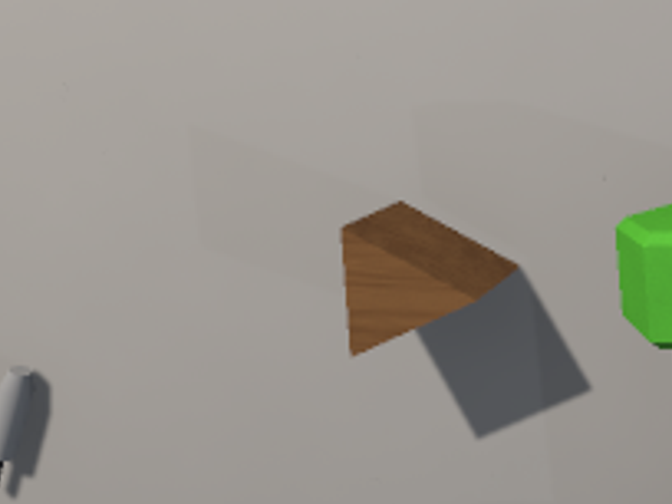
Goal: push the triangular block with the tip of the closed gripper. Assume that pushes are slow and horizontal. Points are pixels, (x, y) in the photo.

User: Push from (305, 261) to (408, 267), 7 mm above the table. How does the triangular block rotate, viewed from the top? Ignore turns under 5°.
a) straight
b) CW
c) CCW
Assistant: a
